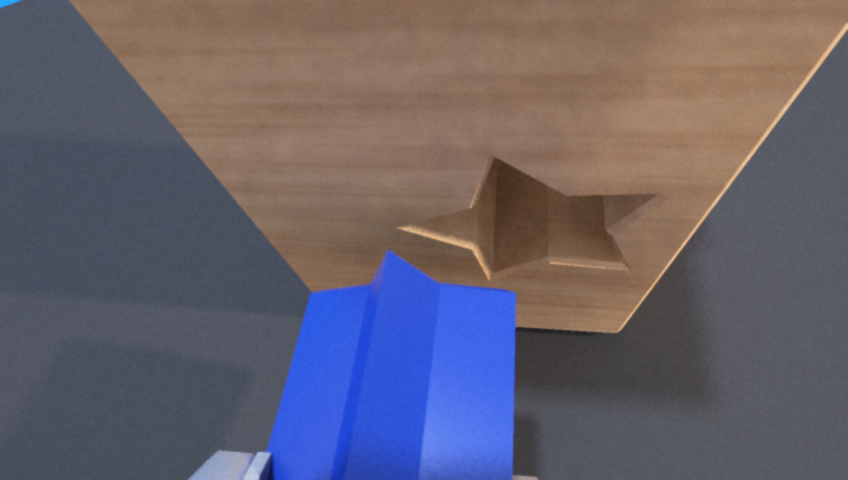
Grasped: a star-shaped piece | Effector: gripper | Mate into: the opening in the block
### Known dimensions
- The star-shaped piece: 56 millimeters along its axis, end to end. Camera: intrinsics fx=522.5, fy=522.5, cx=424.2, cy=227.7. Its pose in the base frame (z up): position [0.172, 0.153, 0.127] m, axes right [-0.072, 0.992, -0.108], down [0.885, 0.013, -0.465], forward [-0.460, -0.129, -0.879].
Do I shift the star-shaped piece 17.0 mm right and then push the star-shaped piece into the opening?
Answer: Not yet. Tilt the star-shaped piece's back end 8° away from the camera, pivoting on its tip. Twist it 11° counterclockwise, as seen from its back end. Then make that move, and slide it straight in.
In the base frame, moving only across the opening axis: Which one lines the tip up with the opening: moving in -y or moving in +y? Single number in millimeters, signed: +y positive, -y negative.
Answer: +17.0
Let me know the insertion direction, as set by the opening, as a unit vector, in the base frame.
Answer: [-1.00, 0.03, 0.00]
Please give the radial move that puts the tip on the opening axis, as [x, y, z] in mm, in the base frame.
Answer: [0.5, 17.0, 0.4]
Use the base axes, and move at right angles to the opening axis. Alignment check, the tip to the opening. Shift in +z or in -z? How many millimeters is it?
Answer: +z, 0.4 mm
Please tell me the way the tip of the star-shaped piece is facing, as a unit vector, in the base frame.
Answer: [-0.99, 0.03, -0.15]
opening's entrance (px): (532, 233)
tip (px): (416, 304)
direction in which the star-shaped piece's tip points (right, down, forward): [0.12, -0.81, 0.58]
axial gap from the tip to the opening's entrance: 12.6 mm
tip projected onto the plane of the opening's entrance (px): (425, 229)
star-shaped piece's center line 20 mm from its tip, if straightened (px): (400, 447)
